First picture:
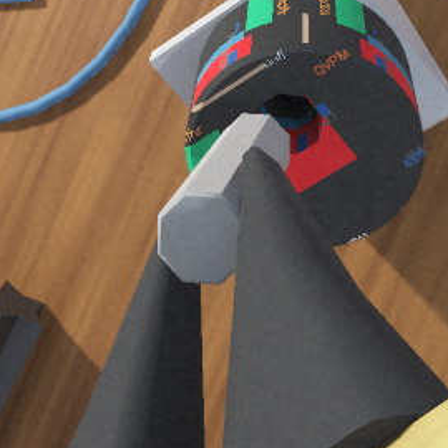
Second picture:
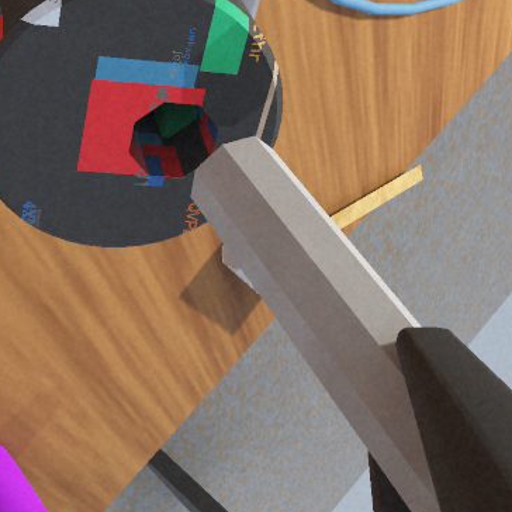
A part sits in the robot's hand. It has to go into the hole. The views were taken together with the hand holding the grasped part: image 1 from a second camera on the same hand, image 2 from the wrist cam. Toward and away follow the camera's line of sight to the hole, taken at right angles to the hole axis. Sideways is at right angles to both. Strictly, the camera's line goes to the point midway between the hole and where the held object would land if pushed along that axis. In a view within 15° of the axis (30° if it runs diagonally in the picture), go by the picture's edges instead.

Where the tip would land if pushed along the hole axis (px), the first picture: [258, 112]
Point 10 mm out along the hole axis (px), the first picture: [287, 148]
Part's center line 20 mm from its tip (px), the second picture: [296, 257]
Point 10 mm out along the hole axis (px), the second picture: [183, 172]
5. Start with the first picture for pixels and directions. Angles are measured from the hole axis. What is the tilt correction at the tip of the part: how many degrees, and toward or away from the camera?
20° toward the camera
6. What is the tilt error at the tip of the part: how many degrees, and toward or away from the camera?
20° away from the camera
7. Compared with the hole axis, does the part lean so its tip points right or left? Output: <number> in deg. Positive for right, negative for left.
6
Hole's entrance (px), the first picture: [287, 124]
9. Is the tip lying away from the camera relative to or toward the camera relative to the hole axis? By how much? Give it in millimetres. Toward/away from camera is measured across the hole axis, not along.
2.6 mm toward
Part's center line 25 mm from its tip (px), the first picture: [238, 176]
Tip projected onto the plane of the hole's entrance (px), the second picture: [211, 126]
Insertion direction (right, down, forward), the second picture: [-0.08, -0.56, 0.82]
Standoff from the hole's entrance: 14.1 mm
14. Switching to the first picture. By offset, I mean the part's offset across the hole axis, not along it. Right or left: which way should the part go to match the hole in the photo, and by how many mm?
Right, 6.8 mm
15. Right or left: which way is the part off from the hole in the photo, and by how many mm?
Left, 6.8 mm
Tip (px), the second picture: [229, 170]
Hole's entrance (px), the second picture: [173, 141]
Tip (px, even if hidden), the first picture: [256, 146]
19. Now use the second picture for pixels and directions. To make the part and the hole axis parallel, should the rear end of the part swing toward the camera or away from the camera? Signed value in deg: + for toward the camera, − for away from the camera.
16
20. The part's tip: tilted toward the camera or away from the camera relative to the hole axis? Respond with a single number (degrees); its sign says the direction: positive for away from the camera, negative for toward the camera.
-16
